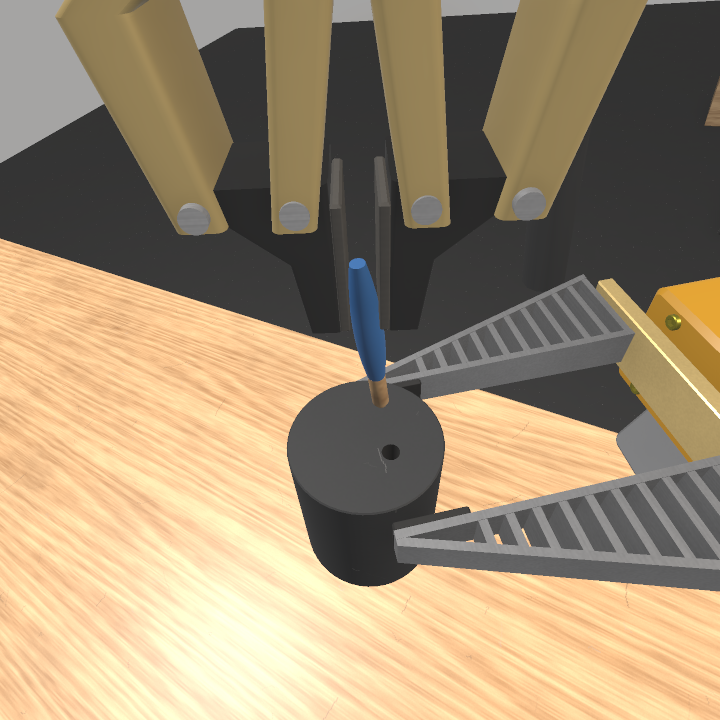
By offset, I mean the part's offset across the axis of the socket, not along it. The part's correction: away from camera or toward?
Toward the camera.

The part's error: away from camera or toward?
Away from the camera.

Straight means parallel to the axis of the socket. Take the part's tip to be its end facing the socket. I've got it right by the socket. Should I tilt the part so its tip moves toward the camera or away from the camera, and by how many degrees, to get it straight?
Tip toward the camera, 3°

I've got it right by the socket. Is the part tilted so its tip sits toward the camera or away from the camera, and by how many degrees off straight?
Tip away from the camera, 3°

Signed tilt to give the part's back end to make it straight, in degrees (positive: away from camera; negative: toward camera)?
+3°

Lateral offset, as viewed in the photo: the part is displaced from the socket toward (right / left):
Left

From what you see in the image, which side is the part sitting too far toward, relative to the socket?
The left

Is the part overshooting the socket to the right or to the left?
left

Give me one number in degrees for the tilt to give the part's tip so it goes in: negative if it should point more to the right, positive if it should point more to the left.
+5°

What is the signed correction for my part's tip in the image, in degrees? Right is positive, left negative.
-5°

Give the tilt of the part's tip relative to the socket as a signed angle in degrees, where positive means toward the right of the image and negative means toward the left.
+5°
